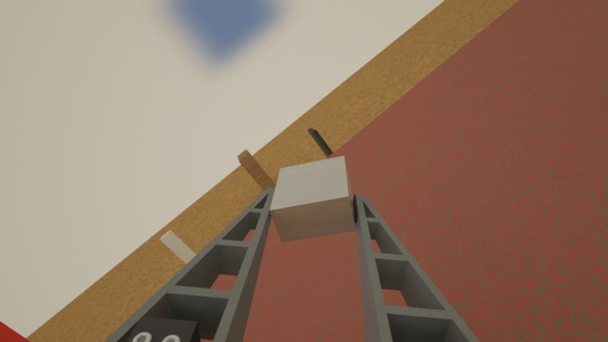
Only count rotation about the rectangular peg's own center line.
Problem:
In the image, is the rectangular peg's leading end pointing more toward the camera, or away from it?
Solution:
Away

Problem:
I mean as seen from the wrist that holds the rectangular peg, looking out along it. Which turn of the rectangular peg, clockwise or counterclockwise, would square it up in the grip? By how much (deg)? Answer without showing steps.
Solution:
Clockwise, 17 degrees

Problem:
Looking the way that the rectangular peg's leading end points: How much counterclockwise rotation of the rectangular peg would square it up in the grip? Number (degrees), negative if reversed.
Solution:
-17

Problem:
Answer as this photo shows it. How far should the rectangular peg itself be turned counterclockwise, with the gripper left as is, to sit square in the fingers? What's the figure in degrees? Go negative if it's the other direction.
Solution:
-17
